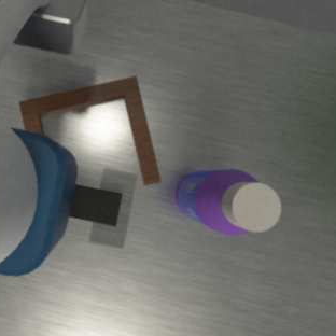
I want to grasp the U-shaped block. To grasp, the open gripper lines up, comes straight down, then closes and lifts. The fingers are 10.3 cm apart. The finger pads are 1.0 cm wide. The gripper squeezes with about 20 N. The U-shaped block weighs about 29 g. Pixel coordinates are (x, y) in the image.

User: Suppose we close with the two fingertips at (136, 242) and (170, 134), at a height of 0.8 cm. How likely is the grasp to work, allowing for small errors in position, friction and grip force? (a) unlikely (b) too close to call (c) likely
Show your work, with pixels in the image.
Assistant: Way in: clear.
The fingers overlap it by 0.3 cm from their tips.
They meet a corner or a slope.
That's too steep for friction to hold.
Answer: a
